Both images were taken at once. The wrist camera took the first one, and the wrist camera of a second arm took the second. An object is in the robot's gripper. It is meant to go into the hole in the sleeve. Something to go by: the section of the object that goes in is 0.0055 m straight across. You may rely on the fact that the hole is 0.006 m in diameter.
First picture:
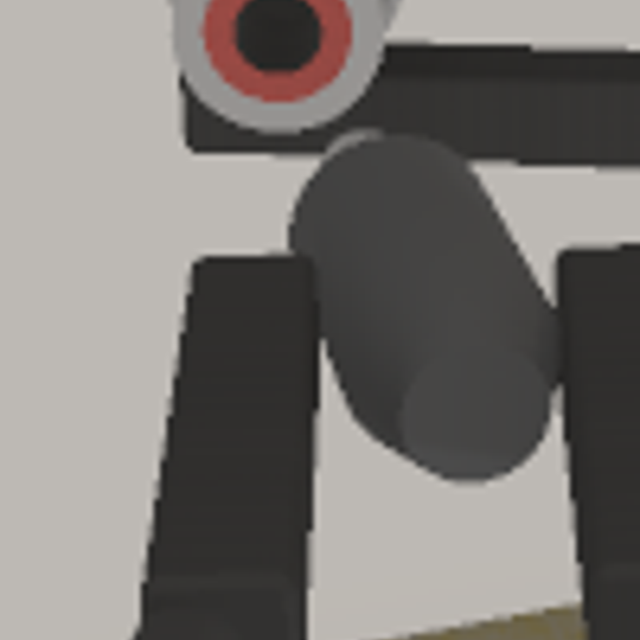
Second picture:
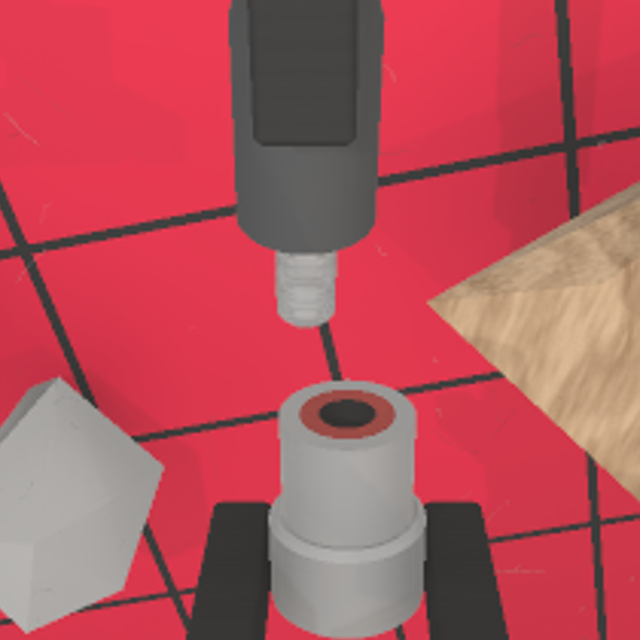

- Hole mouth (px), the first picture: [277, 32]
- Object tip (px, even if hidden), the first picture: [360, 166]
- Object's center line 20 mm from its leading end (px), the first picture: [418, 291]
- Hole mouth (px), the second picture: [347, 413]
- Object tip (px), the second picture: [306, 315]
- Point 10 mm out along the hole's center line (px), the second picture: [347, 326]
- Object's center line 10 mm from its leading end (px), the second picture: [306, 224]
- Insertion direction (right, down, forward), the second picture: [0.00, 0.81, 0.59]
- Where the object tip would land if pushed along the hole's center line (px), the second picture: [308, 442]
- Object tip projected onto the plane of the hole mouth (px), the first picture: [362, 85]

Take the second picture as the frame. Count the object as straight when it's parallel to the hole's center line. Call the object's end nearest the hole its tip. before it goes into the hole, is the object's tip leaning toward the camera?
no

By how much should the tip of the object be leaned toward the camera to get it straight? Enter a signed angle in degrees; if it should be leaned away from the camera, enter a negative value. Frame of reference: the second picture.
10.4°

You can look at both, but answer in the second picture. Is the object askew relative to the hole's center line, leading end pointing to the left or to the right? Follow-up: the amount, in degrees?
Left, 1.2°

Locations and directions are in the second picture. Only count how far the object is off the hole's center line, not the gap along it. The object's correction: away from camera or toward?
Away from the camera.

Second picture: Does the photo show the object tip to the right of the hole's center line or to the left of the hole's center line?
Left

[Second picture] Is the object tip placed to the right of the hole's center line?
No
